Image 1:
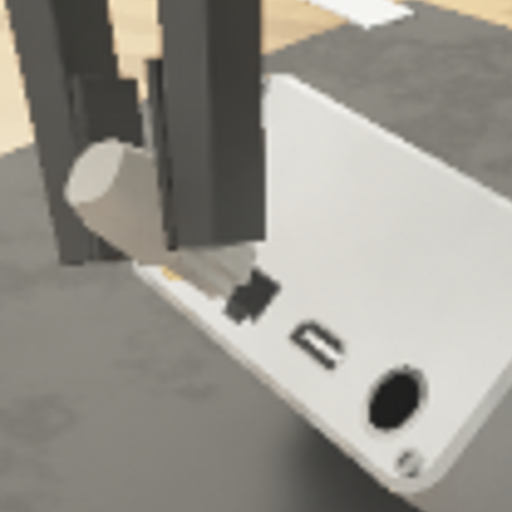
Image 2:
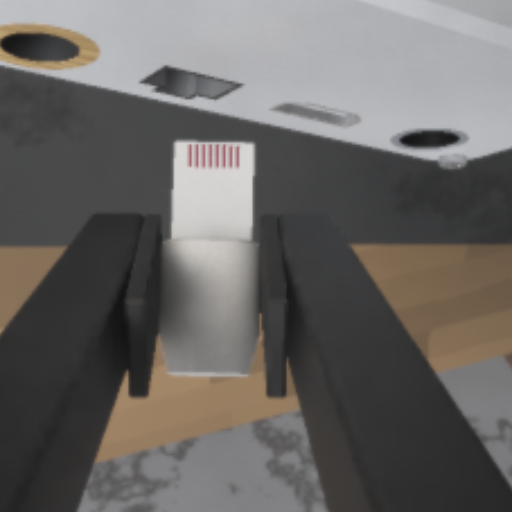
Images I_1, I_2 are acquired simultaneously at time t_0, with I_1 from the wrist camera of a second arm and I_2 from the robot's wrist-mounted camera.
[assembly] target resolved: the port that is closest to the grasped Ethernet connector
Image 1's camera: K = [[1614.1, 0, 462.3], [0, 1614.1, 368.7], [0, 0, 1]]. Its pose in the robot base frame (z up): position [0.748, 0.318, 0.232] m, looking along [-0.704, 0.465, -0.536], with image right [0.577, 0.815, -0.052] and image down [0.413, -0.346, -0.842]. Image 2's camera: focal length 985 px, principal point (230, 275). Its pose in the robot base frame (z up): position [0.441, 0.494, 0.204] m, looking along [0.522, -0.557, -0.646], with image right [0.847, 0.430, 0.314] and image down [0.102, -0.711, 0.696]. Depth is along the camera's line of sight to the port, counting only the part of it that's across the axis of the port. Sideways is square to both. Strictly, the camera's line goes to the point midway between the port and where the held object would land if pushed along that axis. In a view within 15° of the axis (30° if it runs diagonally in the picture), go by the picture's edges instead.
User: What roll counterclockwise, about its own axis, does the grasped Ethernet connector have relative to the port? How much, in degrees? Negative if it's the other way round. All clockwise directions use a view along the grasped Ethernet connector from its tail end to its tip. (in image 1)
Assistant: 32
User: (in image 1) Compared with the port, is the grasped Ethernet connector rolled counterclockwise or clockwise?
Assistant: Counterclockwise
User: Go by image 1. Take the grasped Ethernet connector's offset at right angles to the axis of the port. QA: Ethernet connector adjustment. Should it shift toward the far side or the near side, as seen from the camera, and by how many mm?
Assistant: Far side, 4.0 mm
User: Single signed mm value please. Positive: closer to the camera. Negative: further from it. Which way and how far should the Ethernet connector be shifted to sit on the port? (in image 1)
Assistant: -4.0
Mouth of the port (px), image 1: (251, 291)
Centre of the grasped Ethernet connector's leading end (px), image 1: (230, 271)
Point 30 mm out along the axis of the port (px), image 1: (138, 208)
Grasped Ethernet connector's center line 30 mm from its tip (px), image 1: (111, 184)
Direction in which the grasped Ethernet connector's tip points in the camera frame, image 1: [0.55, 0.44, 0.71]
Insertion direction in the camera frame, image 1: [0.55, 0.44, 0.71]
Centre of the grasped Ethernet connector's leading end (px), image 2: (214, 147)
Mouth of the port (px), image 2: (191, 83)
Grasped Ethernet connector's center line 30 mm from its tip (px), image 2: (209, 347)
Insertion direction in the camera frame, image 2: [0.03, -0.99, 0.15]
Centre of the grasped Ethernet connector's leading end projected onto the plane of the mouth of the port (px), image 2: (216, 87)
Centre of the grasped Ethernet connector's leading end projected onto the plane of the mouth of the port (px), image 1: (263, 296)
